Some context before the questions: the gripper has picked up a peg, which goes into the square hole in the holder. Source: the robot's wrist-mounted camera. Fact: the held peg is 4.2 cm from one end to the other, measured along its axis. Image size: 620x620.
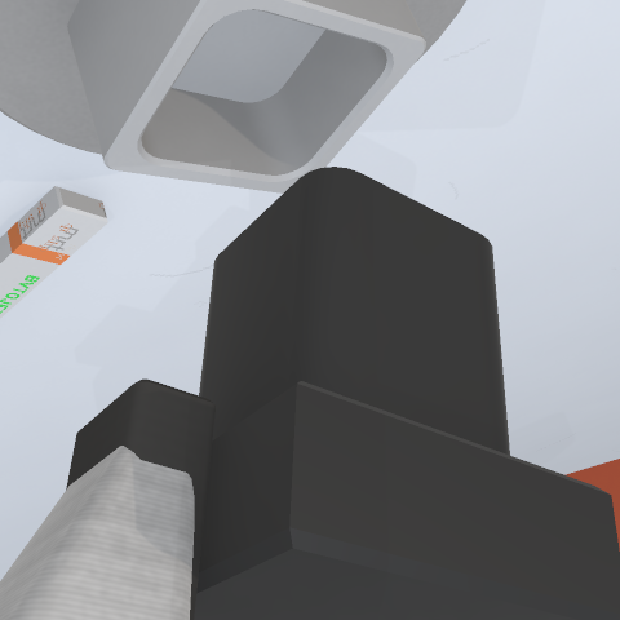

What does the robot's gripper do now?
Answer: Swing the peg's tail end 18 degrees right and 10 degrees farther from the camera, pivoting on its tip. Move the peg 2.7 mm left and 0.9 mm closer to the camera. Then guide it straight in.
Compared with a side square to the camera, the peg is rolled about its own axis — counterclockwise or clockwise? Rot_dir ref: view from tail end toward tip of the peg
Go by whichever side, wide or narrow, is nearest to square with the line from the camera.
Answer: Clockwise
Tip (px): [351, 260]
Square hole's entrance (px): [266, 106]
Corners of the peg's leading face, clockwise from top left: [199, 272], [324, 154], [509, 248], [371, 341]
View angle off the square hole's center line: 52 degrees
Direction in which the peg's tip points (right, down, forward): [0.01, -0.84, 0.55]
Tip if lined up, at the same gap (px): [327, 266]
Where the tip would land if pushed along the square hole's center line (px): [288, 102]
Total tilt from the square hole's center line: 21 degrees
